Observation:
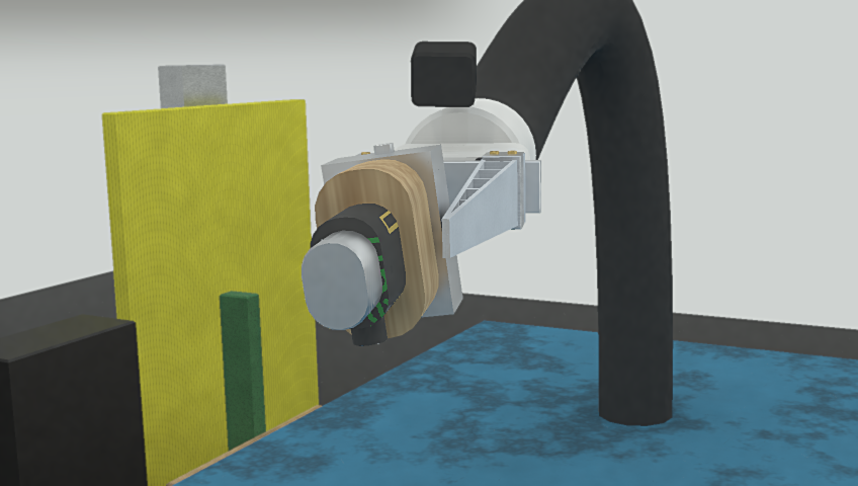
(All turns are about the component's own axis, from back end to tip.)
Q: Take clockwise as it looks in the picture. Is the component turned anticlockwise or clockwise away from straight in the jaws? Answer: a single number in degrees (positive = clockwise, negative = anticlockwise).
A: -7

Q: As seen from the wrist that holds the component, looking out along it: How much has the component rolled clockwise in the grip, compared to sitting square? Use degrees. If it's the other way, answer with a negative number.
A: +7

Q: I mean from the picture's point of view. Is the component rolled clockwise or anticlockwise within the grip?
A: anticlockwise
